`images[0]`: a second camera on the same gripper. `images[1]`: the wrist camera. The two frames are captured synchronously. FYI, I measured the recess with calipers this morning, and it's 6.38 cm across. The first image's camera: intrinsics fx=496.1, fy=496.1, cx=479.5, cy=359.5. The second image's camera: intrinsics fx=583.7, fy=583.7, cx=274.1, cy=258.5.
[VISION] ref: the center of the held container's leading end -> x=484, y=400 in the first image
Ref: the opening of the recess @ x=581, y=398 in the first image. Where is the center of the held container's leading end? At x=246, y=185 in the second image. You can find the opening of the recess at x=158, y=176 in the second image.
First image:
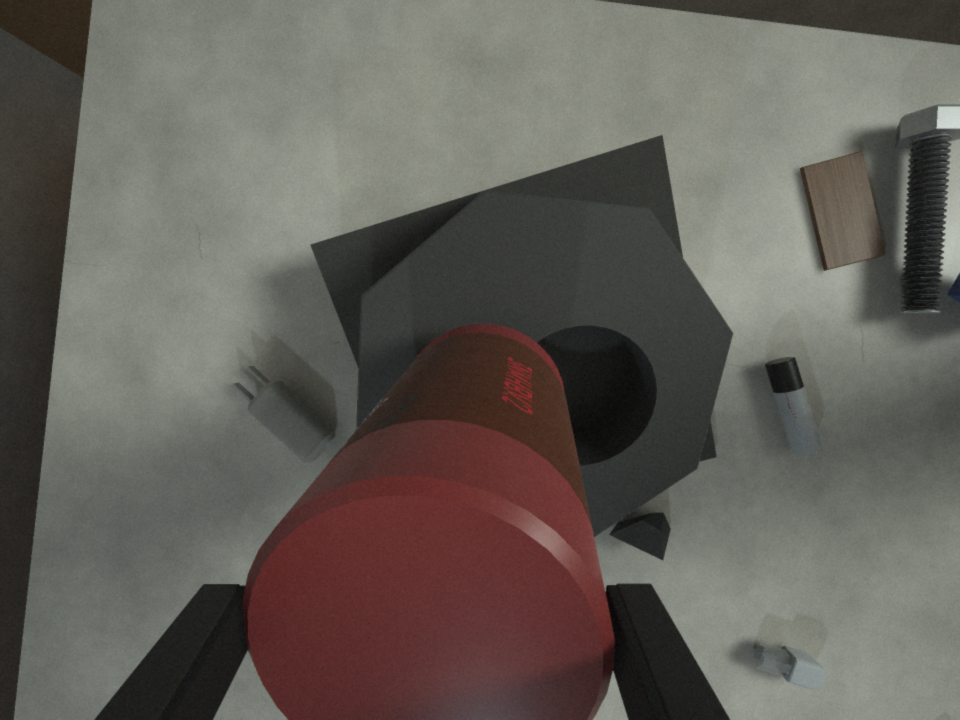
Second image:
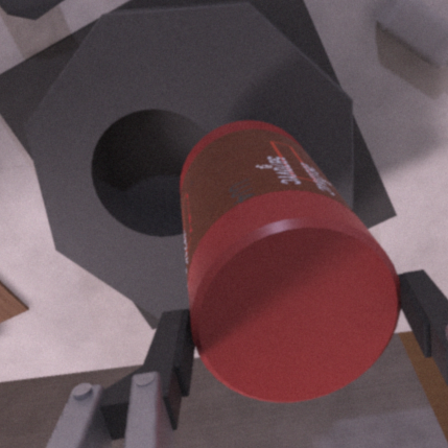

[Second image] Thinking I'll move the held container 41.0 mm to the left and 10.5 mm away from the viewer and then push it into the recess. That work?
No. Tilt the held container's tail end 7° to the left, pivoting on its leading end. Then make that move, and slide it straight in.
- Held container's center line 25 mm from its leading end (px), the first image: x=478, y=425
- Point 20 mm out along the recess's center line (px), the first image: x=593, y=418
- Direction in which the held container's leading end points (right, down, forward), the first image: [0.10, -0.27, 0.96]
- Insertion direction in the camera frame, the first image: [-0.02, -0.30, 0.95]
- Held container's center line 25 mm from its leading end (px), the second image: x=254, y=205
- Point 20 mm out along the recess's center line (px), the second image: x=153, y=189
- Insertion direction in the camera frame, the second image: [-0.05, -0.43, 0.90]
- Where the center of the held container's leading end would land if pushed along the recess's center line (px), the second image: x=246, y=174
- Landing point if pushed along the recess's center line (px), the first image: x=483, y=383
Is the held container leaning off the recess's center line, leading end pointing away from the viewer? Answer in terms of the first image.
Yes
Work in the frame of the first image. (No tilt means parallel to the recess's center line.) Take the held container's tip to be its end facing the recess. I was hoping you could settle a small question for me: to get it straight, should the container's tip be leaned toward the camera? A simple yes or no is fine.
Yes
